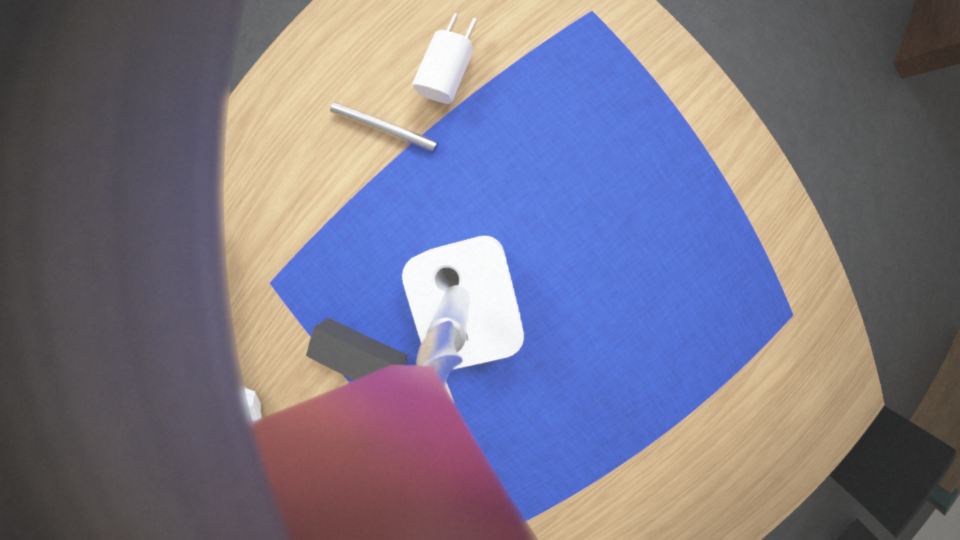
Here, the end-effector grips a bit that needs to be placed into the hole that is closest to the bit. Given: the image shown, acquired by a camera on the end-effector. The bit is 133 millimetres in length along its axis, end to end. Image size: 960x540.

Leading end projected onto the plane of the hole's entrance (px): [461, 289]
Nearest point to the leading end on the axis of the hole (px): [440, 287]
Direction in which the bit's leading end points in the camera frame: [0.00, -0.14, 0.99]
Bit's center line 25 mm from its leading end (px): [453, 311]
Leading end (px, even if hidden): [456, 298]
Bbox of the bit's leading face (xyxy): [446, 287, 467, 308]
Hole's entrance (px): [446, 280]
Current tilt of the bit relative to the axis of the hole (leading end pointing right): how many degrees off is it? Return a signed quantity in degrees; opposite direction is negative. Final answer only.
-3
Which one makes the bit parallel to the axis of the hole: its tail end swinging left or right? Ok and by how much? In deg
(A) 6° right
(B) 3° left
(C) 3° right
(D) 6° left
B
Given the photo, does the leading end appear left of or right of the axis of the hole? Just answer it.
Right
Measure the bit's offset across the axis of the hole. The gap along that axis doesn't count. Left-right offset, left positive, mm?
-7.6 mm
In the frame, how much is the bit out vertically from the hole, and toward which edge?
5.0 mm, toward the bottom edge
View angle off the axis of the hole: 13°
